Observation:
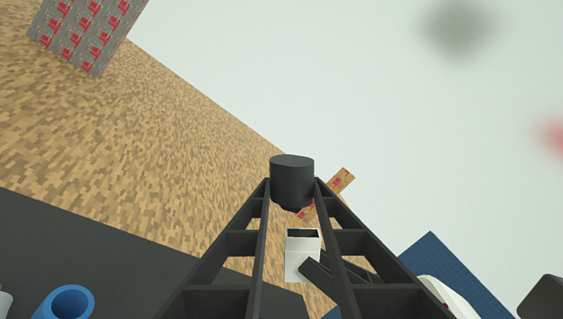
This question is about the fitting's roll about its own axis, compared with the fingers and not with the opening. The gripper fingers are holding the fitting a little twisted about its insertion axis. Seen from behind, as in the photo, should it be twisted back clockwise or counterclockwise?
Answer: Counterclockwise

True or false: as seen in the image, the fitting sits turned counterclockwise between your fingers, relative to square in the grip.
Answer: False

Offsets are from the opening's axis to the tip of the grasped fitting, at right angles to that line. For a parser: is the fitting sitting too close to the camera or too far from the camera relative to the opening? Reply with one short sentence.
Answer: It is too far from the camera.

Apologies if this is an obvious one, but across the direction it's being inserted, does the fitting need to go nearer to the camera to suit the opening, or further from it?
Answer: nearer

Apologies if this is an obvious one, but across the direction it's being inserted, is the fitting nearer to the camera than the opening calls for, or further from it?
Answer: further

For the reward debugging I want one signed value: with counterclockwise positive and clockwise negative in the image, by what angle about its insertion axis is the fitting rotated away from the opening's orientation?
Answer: -29°

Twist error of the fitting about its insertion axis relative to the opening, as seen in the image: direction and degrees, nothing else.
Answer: clockwise 29°

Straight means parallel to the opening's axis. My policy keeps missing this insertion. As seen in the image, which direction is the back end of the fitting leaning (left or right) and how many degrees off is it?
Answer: Left, 2 degrees

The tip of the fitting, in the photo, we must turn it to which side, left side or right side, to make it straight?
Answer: left

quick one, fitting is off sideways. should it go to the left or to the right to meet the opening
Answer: to the right

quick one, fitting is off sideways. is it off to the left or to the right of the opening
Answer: to the left
